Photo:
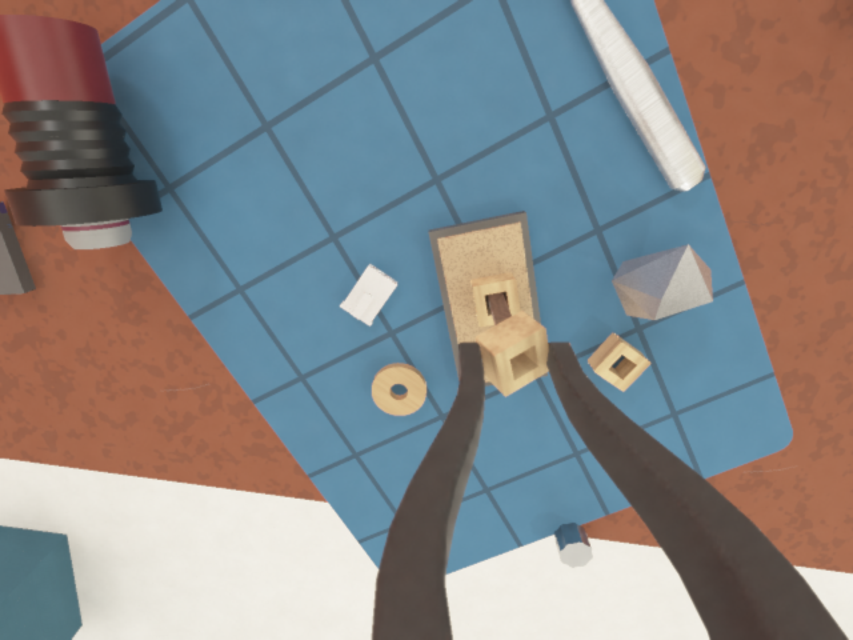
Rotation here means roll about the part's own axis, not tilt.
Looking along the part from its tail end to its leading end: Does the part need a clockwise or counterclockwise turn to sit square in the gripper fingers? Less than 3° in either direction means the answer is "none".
clockwise
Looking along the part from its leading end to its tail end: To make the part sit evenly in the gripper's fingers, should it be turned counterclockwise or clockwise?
counterclockwise
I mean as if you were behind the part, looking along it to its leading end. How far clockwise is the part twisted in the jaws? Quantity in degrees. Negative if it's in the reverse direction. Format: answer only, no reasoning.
-16
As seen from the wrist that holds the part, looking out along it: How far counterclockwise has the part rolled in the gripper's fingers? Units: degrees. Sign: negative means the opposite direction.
+16
